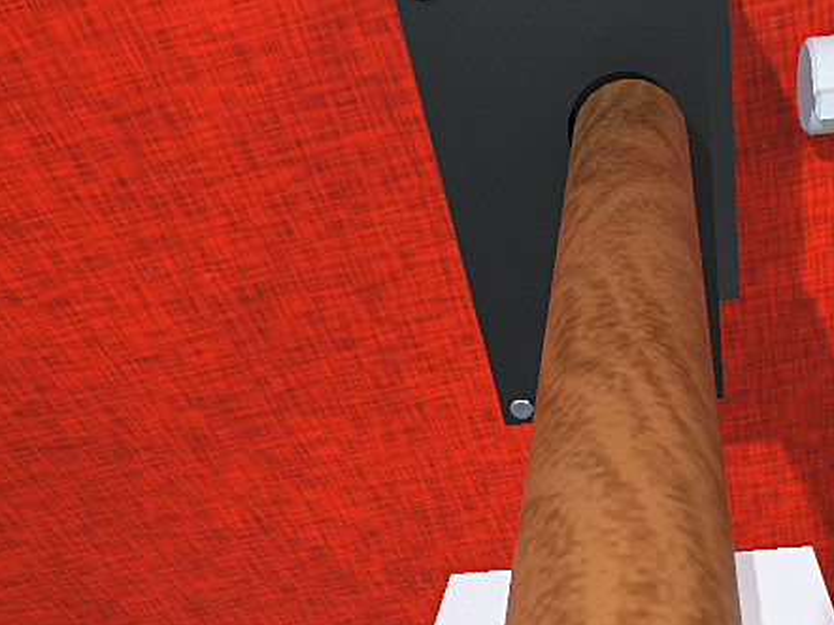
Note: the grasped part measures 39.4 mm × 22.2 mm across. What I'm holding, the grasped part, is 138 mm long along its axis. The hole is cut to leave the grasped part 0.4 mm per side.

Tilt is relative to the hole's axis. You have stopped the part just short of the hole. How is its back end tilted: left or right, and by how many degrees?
Left, 4°
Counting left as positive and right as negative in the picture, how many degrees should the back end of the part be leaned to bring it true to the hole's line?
-4°
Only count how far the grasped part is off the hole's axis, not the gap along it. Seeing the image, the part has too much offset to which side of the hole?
The right
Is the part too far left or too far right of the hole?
right
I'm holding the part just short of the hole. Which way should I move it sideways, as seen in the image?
Left.
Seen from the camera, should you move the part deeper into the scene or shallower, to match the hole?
Deeper
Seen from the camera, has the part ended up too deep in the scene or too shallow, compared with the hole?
Too shallow
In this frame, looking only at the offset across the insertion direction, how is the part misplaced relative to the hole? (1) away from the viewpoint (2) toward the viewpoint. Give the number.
2
